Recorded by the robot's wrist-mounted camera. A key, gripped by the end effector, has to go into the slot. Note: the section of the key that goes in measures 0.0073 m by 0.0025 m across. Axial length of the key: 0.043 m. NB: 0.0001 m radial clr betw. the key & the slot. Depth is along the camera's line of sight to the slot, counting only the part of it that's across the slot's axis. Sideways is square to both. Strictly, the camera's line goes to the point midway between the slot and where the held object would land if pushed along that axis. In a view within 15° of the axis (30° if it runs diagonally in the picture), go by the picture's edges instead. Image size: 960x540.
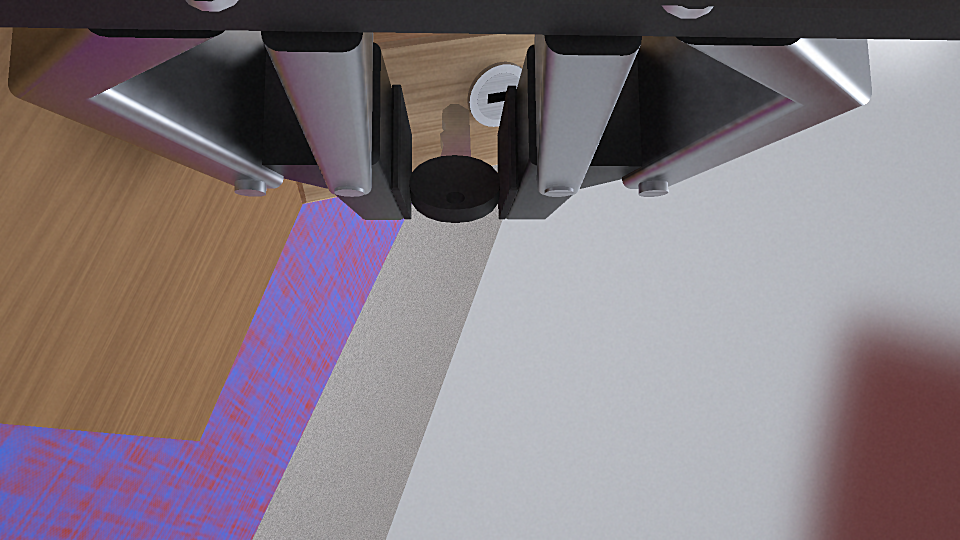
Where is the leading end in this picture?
x=454, y=108
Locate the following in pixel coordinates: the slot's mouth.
x=500, y=96
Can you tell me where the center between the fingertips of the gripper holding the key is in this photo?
x=454, y=176
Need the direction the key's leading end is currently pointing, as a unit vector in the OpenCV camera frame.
[-0.03, -0.71, 0.70]
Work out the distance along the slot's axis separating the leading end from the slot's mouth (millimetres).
2.1 mm
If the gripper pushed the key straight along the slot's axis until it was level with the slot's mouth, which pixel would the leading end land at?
x=451, y=104
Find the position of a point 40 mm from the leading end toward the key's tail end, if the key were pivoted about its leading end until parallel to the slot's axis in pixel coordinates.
x=519, y=200
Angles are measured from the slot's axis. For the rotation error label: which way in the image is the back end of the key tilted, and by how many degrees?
Left, 16°
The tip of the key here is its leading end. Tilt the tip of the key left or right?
Left
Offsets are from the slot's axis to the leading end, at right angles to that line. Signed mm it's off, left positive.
11.3 mm
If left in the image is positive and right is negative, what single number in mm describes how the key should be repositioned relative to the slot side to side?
-11.3 mm
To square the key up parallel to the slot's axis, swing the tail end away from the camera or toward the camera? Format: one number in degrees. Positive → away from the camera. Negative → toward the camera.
+12
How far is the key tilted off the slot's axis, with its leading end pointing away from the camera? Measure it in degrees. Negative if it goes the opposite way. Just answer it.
+12
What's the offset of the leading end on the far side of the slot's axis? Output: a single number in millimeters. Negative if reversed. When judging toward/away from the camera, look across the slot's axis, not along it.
-7.9
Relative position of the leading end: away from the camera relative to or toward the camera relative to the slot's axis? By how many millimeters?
Toward, 7.9 mm
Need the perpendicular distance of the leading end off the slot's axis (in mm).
13.8 mm
